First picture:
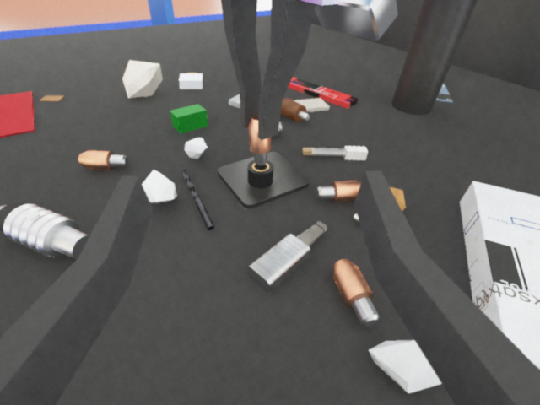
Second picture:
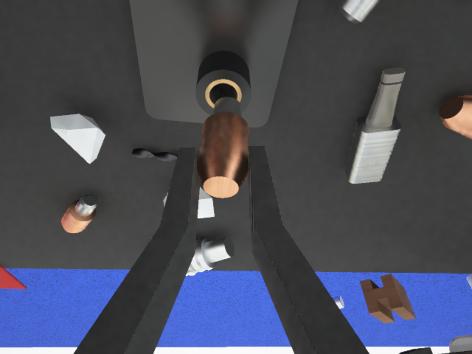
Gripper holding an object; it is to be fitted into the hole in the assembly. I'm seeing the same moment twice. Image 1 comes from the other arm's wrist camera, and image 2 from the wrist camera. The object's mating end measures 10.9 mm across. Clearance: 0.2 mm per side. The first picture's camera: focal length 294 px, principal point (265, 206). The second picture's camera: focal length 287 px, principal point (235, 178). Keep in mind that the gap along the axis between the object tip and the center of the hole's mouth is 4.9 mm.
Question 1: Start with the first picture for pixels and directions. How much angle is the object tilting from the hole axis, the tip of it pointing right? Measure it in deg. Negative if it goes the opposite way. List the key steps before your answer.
Tip at (260, 163)
20 mm back along its center line: (260, 141)
If it were straight, that would be at (261, 141)
The difference has a component of 1.4 px left
At about 1.27 px/mm, that's 1.4 / 1.27 = 1.1 mm
Its tail end leans asin(1.1 / 20) = 3° that way, so its tip points right
Final answer: 3
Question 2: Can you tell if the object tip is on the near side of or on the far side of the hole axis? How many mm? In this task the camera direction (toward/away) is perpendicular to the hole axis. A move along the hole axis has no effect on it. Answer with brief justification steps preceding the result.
The first picture: tip at (260, 163), hole at (260, 166)
The second picture: tip at (228, 106), hole at (223, 95)
Let g be the gap along the axis, d the offset away from the first picture's camera, and s the offset to the right in the first picture
s ≈ 0.0 mm
In the first picture it looks 2.6 mm out along the axis: 0.82 g + 0.57 d = 2.6
In the second picture it looks 3.8 mm out along the axis: 0.55 g - 0.48 d - 0.68 s = 3.8
Solving: g = 4.8 mm, d = -2.4 mm
Final answer: near side, 2.4 mm
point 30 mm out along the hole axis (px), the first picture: (261, 134)
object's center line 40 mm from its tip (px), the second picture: (220, 187)
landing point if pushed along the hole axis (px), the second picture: (228, 98)
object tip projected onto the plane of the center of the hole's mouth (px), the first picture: (260, 168)
